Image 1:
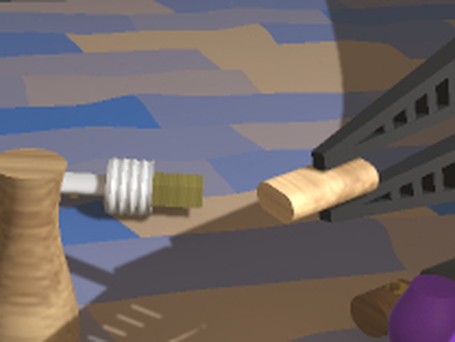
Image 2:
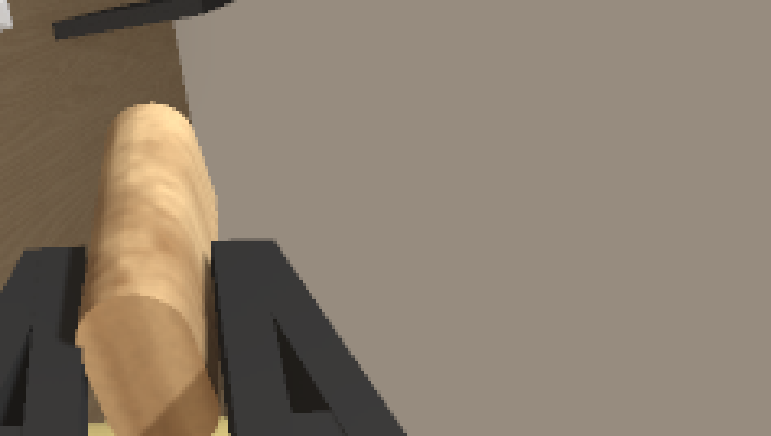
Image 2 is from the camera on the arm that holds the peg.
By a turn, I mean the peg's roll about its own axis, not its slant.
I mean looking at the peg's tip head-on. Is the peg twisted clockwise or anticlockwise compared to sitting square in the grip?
Clockwise
